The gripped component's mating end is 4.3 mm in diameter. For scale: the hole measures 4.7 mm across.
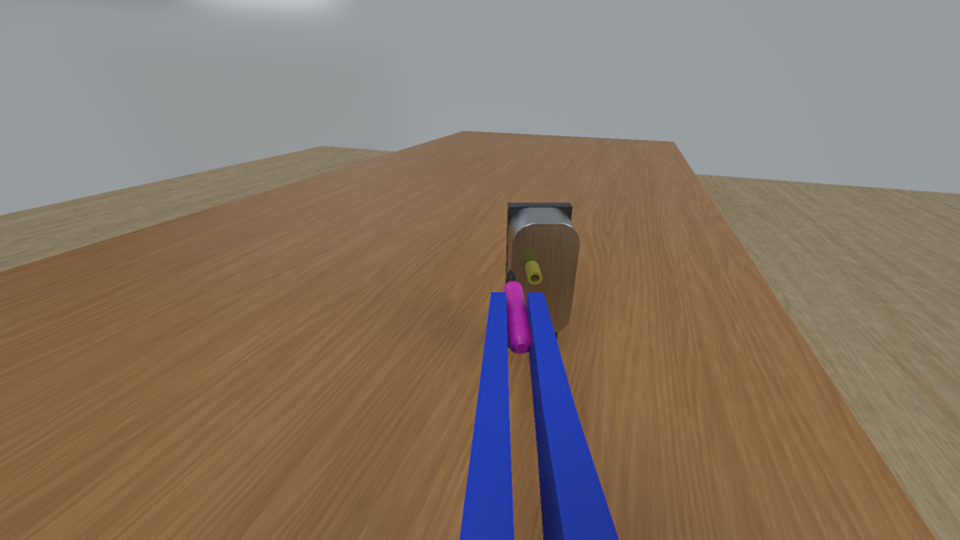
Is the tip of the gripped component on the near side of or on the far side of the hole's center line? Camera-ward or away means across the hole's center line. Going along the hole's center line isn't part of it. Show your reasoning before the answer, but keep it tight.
Tip at (509, 270), hole at (534, 278)
Gap along the axis ≈ 4.6 mm
Pushed straight in, it lands at (509, 265)
Its miss has a component of 17.8 px to the near side
Scale that way ≈ 1.72 px/mm
Offset = 17.8 / 1.72 = 10.3 mm
Answer: Near side

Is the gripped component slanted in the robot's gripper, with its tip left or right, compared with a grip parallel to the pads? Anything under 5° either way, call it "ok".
ok

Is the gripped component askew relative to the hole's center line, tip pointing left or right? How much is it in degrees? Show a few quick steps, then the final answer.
Tip at (509, 270)
50 mm back along its center line: (519, 335)
If it were straight, that would be at (520, 336)
The difference has a component of 0.5 px left
At about 2.75 px/mm, that's 0.5 / 2.75 = 0.2 mm
Its tail end leans asin(0.2 / 50) = 0° that way
Answer: 0°

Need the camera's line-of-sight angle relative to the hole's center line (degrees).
31°

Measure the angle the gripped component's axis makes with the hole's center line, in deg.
1°
